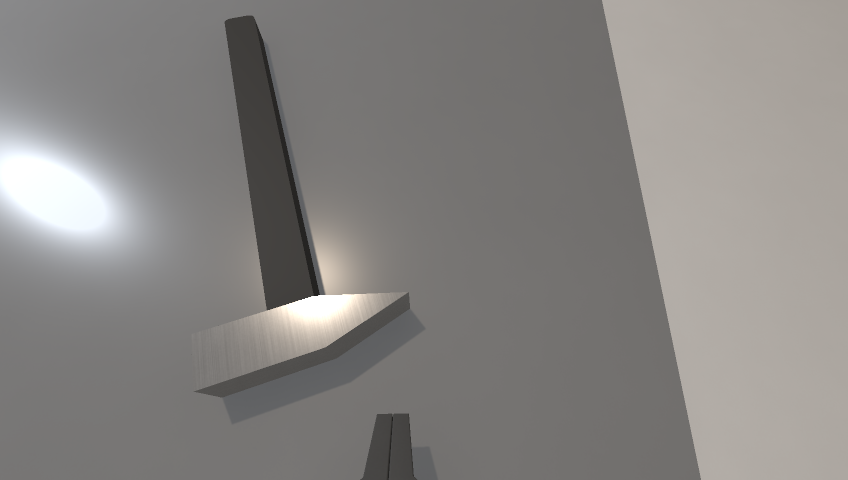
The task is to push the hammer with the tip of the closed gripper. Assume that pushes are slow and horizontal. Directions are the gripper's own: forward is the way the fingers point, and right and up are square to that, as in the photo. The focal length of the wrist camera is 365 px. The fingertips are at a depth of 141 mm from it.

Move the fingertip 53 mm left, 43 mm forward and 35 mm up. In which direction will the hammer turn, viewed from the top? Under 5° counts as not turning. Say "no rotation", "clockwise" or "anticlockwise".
no rotation
